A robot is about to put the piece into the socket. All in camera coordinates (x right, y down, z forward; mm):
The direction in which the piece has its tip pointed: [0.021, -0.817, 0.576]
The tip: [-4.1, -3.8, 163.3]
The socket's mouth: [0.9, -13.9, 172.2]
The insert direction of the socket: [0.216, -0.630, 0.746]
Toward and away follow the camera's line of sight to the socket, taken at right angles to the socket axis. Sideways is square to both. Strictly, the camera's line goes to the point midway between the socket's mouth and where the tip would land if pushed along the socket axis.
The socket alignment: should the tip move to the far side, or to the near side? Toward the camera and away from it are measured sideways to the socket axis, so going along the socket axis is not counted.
Near side

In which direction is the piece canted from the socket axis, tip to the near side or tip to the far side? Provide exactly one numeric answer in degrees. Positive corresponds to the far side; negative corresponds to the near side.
-11

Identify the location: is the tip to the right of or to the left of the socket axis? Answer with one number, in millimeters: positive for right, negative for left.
-1.4

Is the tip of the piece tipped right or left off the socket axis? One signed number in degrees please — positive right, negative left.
-15
